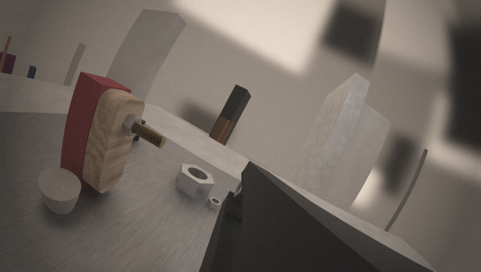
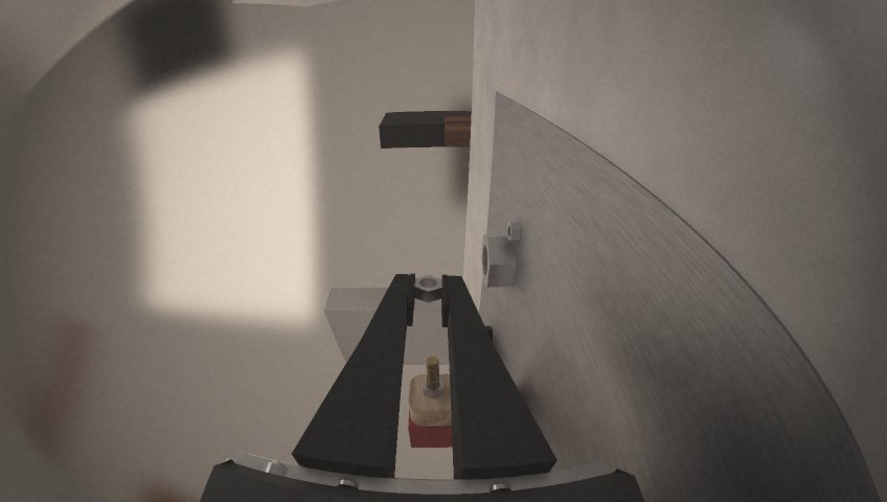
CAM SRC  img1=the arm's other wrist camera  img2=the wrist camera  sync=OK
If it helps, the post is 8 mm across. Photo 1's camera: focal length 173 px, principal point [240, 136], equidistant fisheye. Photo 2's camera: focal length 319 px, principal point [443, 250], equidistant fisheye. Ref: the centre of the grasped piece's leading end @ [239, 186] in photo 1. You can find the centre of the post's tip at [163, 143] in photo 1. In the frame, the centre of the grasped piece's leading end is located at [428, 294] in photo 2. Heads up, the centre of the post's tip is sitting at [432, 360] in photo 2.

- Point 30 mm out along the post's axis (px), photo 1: [205, 166]
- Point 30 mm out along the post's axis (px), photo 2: [431, 320]
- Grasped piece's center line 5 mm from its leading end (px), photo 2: [428, 285]
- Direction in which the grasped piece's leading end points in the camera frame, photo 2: [-0.05, 0.89, 0.44]
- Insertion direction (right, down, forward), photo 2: [0.00, 0.92, 0.40]
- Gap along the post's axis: 52.2 mm
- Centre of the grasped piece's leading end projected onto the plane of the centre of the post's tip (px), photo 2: [430, 370]
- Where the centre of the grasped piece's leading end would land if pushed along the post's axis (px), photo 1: [157, 144]
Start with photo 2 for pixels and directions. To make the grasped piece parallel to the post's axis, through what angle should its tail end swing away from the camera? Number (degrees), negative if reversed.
3
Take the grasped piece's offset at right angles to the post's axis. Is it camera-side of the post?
Yes.
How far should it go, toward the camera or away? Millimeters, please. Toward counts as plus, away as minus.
-9.1 mm
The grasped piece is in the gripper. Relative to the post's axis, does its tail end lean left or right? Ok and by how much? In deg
3° right
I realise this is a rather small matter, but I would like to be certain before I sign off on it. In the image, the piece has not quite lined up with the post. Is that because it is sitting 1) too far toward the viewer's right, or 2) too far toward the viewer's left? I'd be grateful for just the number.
2
